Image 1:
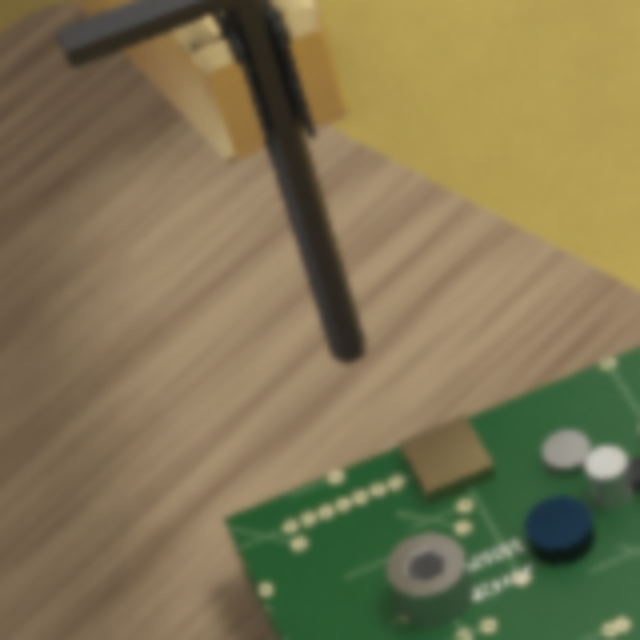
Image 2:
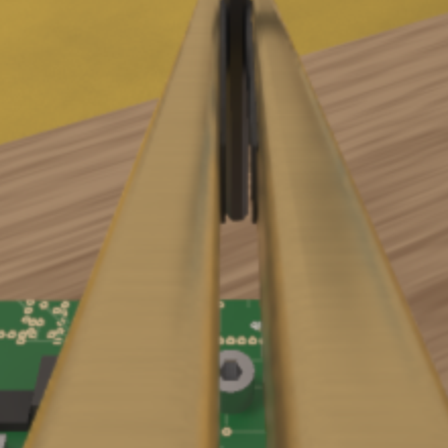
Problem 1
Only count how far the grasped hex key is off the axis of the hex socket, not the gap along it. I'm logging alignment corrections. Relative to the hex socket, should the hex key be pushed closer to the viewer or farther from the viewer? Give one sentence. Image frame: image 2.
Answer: It should be pushed closer to the viewer.

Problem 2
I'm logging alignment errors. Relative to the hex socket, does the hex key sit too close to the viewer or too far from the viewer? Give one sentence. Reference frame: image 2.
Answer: It sits too far from the viewer.

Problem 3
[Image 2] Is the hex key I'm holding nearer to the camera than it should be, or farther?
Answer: It's farther than it should be.

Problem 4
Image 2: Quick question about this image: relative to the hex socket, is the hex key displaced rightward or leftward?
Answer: It's displaced rightward.

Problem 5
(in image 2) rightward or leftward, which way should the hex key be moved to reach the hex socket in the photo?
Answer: leftward

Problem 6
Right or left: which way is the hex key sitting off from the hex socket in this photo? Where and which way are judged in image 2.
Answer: right
